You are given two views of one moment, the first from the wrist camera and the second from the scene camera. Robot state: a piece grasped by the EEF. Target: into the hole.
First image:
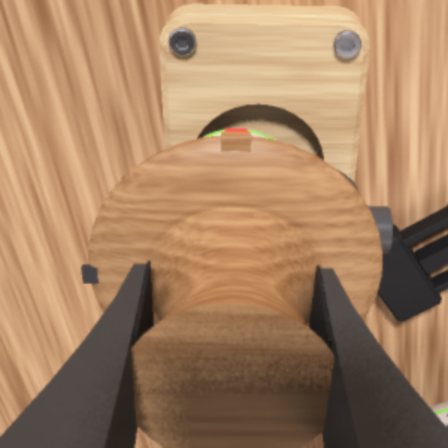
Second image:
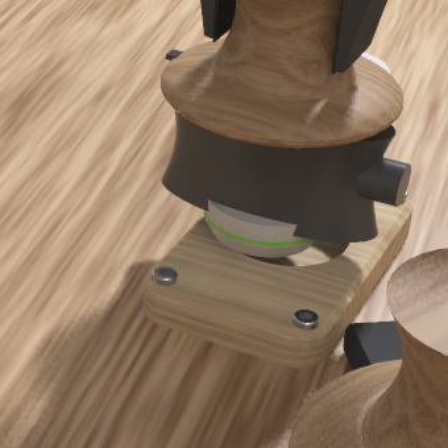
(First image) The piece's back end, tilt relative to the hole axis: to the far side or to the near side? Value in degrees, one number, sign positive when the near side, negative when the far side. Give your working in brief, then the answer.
If it were straight, the piece would be seen about 28° from end-on
It's seen about 27° from end-on
Its back end leans 28 - 27 = 1° to the near side, so its leading end points to the far side
Answer: 1
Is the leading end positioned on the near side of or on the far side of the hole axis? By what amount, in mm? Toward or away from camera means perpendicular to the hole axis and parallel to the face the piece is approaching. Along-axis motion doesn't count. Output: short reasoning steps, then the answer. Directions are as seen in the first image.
The first image: leading end at (238, 180), hole at (257, 167)
The second image: leading end at (263, 230), hole at (285, 230)
Let g be the gap along the axis, d the offset away from the first image's camera, and s the offset to the right in the first image
s ≈ -4.7 mm
In the first image it looks 3.1 mm out along the axis: 0.46 g + 0.89 d + 0.03 s = 3.1
In the second image it looks -0.6 mm out along the axis: 0.86 g - 0.49 d - 0.16 s = -0.6
Solving: g = 0.4 mm, d = 3.4 mm
Answer: far side, 3.4 mm
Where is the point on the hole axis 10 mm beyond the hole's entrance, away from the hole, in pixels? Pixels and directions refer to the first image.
(257, 187)
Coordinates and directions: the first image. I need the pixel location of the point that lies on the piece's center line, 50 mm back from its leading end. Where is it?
(234, 304)
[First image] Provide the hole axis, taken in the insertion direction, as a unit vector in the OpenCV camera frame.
[0.01, -0.55, 0.84]
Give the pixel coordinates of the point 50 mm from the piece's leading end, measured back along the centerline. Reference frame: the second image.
(286, 46)
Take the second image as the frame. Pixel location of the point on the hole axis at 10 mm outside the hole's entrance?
(289, 196)
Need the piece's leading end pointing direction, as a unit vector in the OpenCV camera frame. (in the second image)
[-0.04, 0.83, 0.56]
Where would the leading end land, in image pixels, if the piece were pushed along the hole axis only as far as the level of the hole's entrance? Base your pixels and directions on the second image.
(263, 232)
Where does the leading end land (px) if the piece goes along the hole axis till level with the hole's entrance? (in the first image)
(238, 179)
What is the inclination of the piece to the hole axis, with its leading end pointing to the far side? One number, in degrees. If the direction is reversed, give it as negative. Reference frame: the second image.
-1
